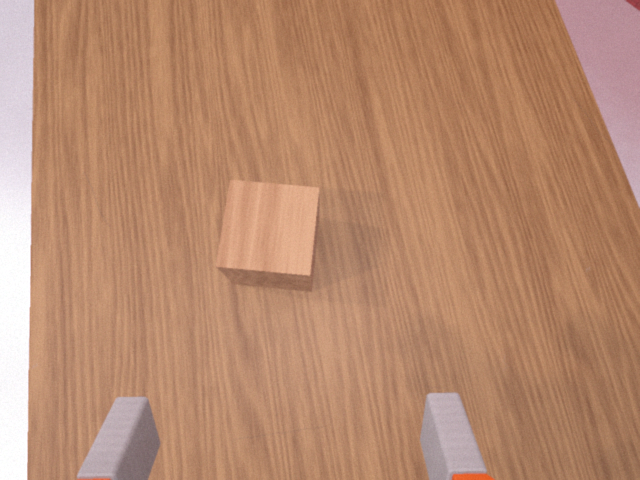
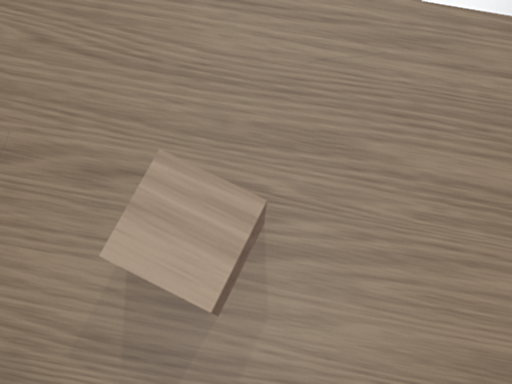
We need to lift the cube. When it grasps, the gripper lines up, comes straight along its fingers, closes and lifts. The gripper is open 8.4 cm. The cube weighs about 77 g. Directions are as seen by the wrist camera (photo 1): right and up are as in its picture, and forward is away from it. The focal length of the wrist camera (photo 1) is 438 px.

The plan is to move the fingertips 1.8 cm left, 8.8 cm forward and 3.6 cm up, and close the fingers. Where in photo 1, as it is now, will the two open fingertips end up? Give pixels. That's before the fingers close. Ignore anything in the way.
(185, 280) and (348, 278)

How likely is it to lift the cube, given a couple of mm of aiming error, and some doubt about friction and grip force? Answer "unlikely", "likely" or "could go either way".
unlikely

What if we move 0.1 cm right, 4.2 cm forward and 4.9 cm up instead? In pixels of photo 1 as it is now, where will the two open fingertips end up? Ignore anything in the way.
(196, 258) and (400, 255)

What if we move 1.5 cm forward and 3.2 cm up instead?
(171, 310) and (412, 307)

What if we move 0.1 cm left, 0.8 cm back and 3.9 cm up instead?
(142, 301) and (427, 298)

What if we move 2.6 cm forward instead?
(181, 392) and (406, 389)

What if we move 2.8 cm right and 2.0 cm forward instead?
(255, 397) and (488, 394)

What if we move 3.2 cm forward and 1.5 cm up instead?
(186, 348) and (403, 345)
